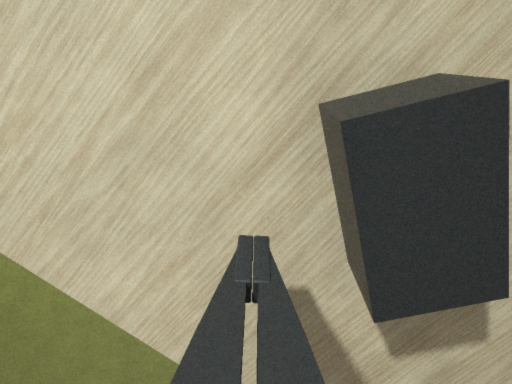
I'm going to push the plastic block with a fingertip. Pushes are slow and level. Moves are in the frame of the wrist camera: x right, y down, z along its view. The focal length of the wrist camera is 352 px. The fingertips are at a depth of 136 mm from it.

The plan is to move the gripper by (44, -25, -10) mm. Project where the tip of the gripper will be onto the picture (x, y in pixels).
(374, 180)

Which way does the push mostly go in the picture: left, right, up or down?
right

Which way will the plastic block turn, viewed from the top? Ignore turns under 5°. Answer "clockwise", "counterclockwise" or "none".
clockwise
